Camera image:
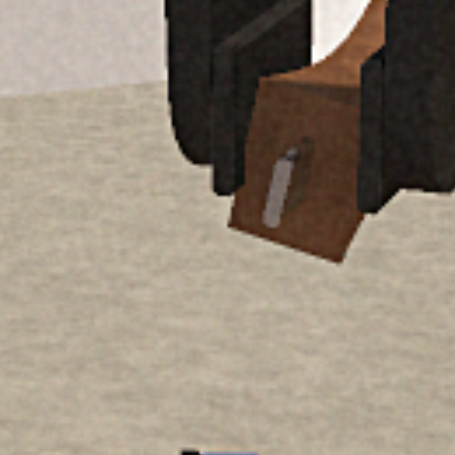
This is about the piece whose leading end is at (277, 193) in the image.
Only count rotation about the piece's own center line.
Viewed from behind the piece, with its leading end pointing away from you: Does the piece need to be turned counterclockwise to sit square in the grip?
No
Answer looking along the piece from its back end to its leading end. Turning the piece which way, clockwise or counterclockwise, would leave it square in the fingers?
Clockwise
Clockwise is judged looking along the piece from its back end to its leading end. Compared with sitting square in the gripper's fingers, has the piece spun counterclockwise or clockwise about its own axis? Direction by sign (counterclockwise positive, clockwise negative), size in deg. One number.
12
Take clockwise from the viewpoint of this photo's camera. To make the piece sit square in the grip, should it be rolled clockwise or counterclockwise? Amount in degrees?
Counterclockwise, 12°
